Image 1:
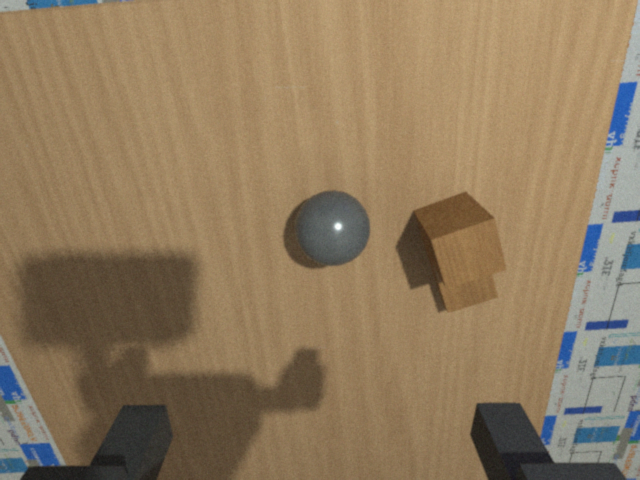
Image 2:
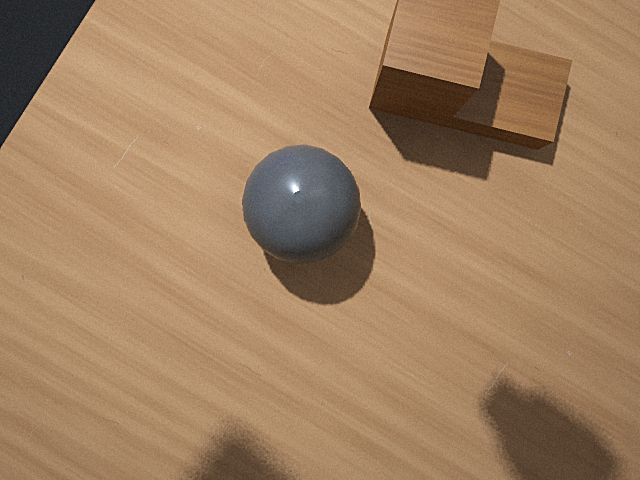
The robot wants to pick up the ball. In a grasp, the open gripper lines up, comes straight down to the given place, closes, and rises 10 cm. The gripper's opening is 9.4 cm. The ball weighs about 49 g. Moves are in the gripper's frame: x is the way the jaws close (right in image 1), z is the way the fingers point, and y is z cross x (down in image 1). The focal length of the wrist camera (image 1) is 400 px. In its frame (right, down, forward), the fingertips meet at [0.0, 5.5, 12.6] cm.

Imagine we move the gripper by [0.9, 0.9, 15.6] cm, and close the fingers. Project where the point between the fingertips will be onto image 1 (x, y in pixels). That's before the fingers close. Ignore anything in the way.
[334, 236]

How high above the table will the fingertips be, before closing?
4.2 cm

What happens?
It slips out of the fingers as they lift.
